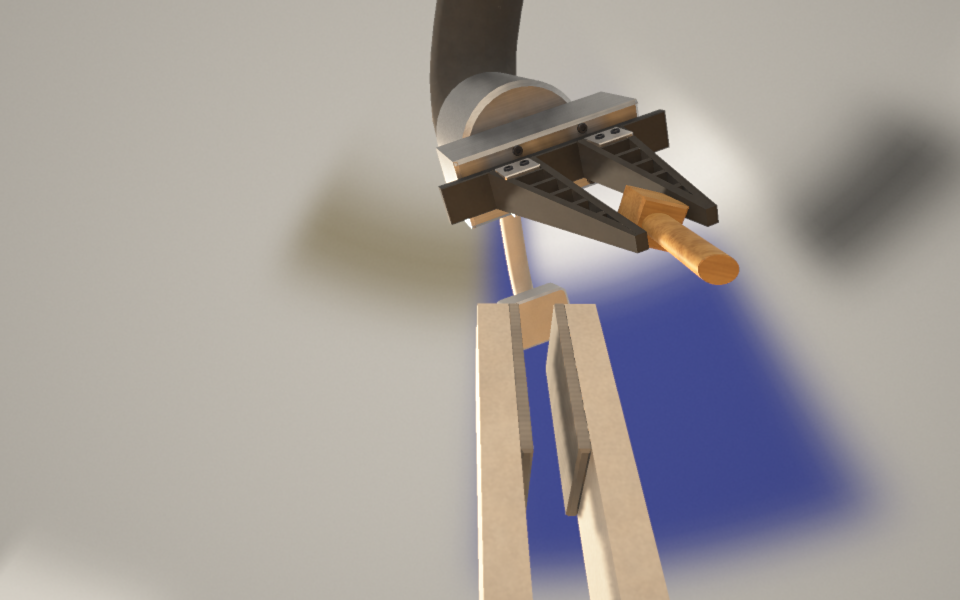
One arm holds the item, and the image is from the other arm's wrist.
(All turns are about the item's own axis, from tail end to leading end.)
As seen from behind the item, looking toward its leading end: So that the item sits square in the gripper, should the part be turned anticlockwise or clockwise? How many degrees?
30° clockwise
